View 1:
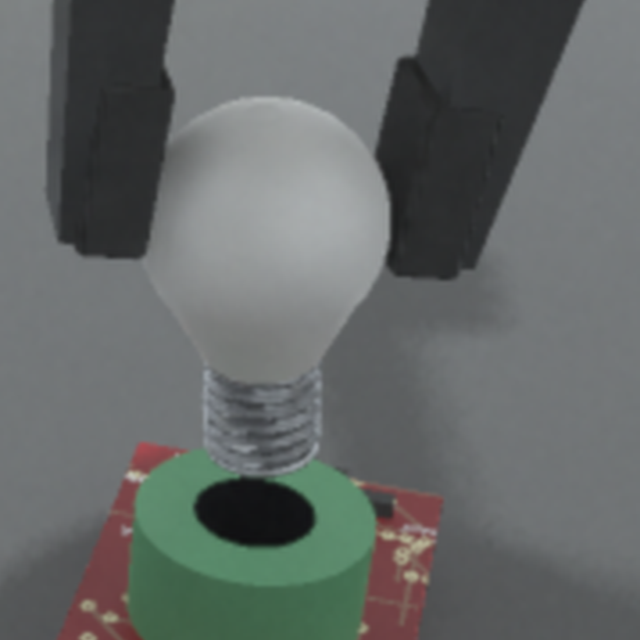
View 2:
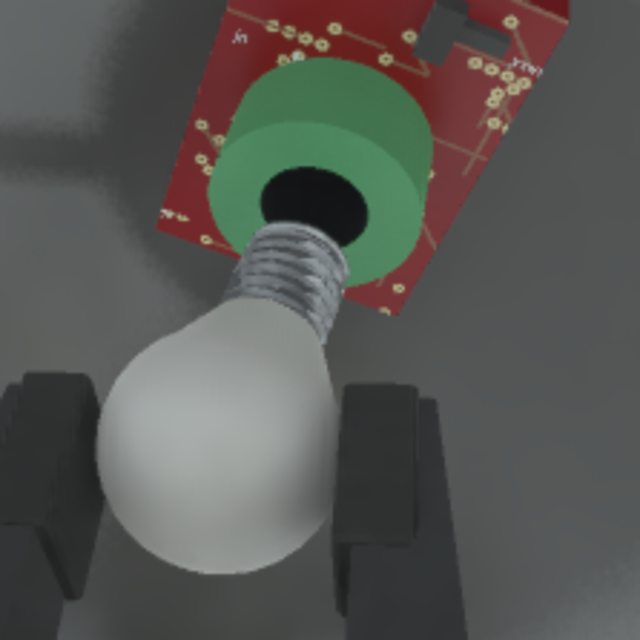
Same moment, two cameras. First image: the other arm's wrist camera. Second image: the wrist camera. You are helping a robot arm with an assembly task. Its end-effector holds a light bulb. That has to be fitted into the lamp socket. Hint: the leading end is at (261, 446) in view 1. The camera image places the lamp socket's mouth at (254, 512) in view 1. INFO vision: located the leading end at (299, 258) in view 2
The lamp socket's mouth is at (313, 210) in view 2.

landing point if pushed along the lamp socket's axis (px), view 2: (312, 209)
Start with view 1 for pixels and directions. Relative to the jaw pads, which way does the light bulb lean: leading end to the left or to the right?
right
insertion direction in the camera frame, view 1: [0.01, 0.82, 0.57]
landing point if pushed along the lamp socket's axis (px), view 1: (253, 511)
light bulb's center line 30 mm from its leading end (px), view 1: (262, 190)
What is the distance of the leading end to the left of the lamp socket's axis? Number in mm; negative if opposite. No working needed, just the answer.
0.1
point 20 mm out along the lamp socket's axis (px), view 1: (274, 349)
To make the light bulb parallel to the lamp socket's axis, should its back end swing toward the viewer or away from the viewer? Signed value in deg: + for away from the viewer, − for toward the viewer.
3
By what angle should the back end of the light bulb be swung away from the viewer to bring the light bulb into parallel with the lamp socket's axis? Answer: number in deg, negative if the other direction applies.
3
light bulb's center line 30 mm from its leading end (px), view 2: (208, 480)
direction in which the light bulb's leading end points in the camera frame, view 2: [0.23, -0.71, 0.67]
